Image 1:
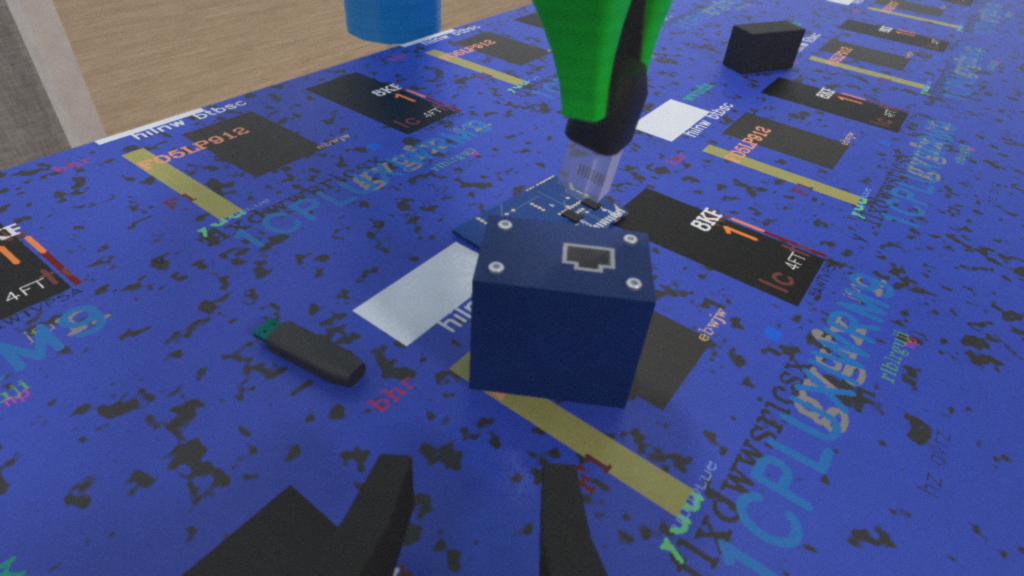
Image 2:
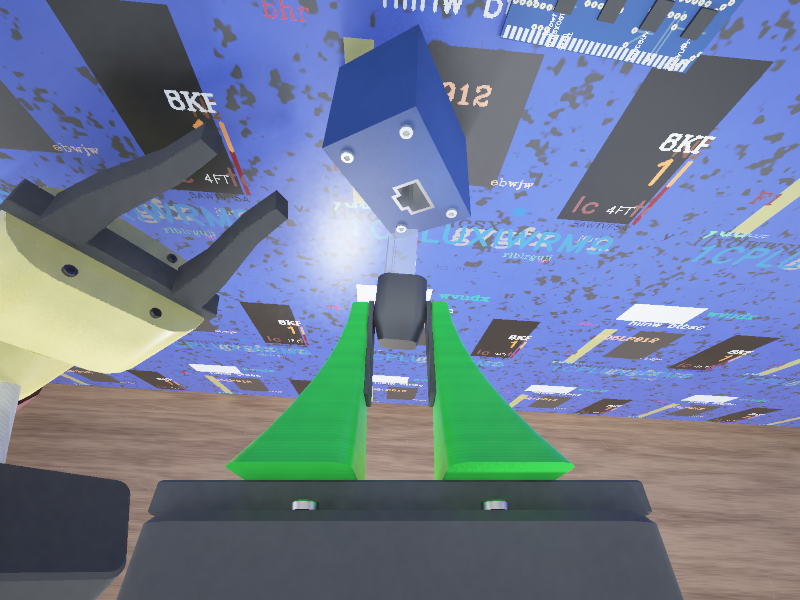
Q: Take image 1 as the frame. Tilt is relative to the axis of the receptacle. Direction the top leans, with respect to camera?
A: Toward the camera.
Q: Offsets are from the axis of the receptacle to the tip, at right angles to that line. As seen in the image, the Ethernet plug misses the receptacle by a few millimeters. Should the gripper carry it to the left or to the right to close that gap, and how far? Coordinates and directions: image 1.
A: To the right, 5 mm
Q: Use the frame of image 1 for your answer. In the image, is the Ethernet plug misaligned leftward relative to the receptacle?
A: Yes
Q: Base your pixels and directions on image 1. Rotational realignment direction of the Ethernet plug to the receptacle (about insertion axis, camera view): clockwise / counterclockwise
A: counterclockwise
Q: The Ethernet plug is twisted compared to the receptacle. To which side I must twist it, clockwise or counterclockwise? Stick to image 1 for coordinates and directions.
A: Counterclockwise
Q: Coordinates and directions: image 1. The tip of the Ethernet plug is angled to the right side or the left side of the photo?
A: It is angled to the left side.
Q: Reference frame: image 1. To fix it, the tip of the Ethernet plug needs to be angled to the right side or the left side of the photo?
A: It needs to be angled to the right side.
